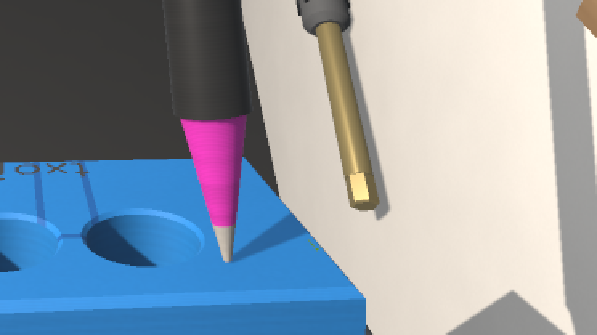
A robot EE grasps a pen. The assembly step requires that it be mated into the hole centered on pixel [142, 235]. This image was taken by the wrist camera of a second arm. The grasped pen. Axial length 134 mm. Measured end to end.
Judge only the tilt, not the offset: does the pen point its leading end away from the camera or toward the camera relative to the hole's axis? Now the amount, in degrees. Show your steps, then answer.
Leading end at (227, 260)
20 mm back along its center line: (210, 87)
If it were straight, that would be at (229, 90)
The difference has a component of 4.4 px away from the camera
At about 2.33 px/mm, that's 4.4 / 2.33 = 1.9 mm
Its back end leans asin(1.9 / 20) = 5° that way, so its leading end points toward the camera
So: Toward, 5°
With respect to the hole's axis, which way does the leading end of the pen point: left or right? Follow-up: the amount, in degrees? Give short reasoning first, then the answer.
Leading end at (227, 260)
20 mm back along its center line: (210, 87)
If it were straight, that would be at (229, 90)
The difference has a component of 19.0 px left
At about 8.65 px/mm, that's 19.0 / 8.65 = 2.2 mm
Its back end leans asin(2.2 / 20) = 6° that way, so its leading end points right
So: Right, 6°
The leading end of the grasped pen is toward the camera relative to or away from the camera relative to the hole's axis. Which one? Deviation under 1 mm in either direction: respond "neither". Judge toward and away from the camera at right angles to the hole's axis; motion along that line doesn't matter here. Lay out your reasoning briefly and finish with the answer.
Leading end at (227, 260), hole at (142, 235)
Gap along the axis ≈ 0.2 mm
Pushed straight in, it lands at (227, 262)
Its miss has a component of 19.7 px toward the camera
Scale that way ≈ 3.99 px/mm
Offset = 19.7 / 3.99 = 4.9 mm
So: Toward
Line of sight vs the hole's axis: 65°
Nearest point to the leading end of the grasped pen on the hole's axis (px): (142, 233)
